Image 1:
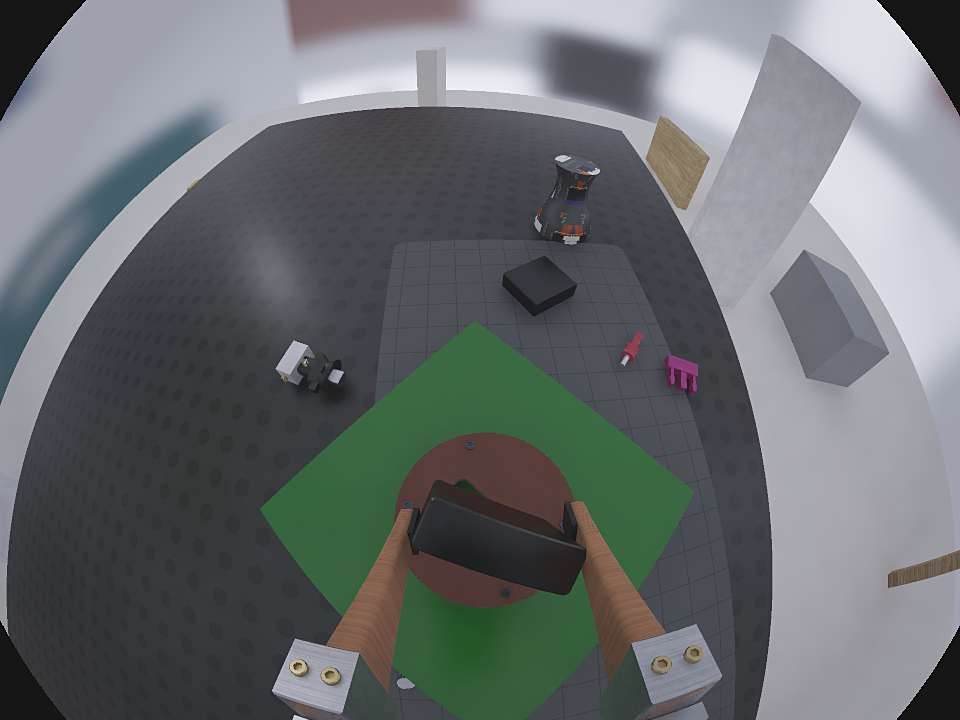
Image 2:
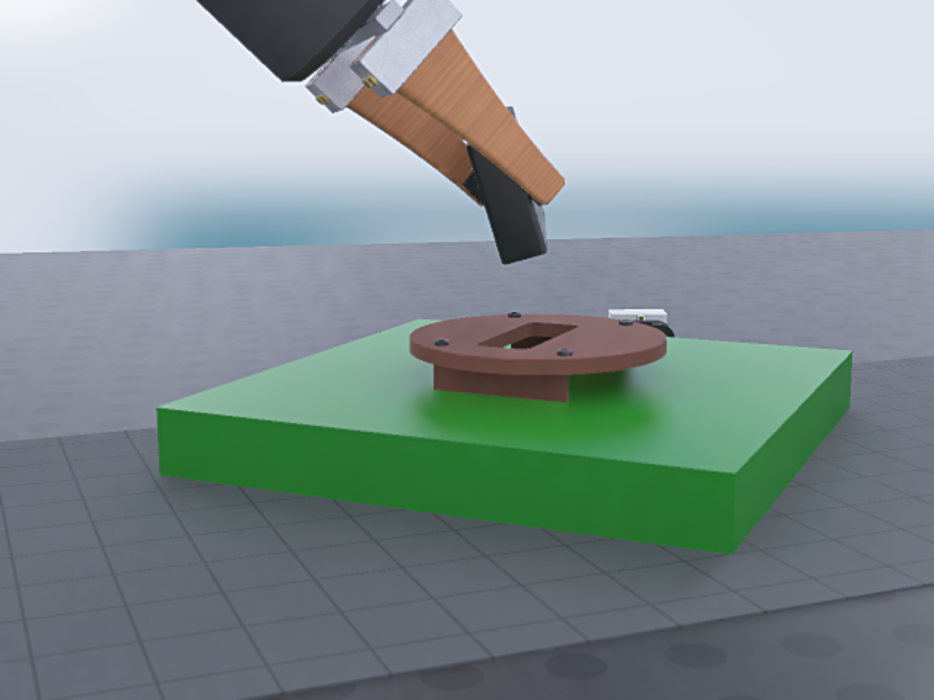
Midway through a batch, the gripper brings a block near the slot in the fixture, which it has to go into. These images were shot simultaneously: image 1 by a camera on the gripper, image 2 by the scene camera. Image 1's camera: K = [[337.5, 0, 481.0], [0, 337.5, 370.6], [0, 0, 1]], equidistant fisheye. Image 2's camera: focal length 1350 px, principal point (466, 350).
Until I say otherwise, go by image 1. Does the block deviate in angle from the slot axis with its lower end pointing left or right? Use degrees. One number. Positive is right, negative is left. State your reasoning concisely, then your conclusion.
Lower end at (485, 518)
50 mm back along its center line: (504, 552)
If it were straight, that would be at (494, 503)
The difference has a component of 10.1 px right
At about 3.11 px/mm, that's 10.1 / 3.11 = 3.2 mm
Its upper end leans asin(3.2 / 50) = 4° that way, so its lower end points left
=> -4

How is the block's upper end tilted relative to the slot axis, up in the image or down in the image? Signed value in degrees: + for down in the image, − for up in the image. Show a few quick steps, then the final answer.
Lower end at (485, 518)
50 mm back along its center line: (504, 552)
If it were straight, that would be at (494, 503)
The difference has a component of 48.4 px down in the image
At about 3.01 px/mm, that's 48.4 / 3.01 = 16.1 mm
Its upper end leans asin(16.1 / 50) = 19° that way, so its lower end points up in the image
=> 19

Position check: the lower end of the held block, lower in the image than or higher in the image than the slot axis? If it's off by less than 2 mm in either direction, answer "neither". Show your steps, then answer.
Lower end at (485, 518), slot at (487, 523)
Gap along the axis ≈ 39.7 mm
Pushed straight in, it lands at (481, 525)
Its miss has a component of 1.7 px down in the image
Scale that way ≈ 1.68 px/mm
Offset = 1.7 / 1.68 = 1.0 mm
=> neither

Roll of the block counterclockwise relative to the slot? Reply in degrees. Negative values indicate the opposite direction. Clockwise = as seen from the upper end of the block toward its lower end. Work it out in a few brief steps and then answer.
Across its lower end, its midline runs from (478, 535) to (492, 502)
Matched to the slot, that would run from (472, 532) to (498, 505)
So it's rolled about 21° counterclockwise
=> 21

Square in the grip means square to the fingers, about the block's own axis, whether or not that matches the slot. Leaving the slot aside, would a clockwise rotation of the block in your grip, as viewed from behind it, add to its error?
Yes
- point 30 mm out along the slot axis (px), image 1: (491, 518)
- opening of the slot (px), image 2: (529, 335)
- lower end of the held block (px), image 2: (524, 239)
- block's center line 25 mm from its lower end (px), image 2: (507, 183)
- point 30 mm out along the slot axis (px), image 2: (529, 263)
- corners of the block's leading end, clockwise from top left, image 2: (505, 227), (544, 216), (546, 253), (503, 265)
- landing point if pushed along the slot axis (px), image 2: (524, 333)

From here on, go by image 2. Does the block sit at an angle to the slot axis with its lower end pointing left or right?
right

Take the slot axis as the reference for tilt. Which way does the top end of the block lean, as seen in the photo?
Left
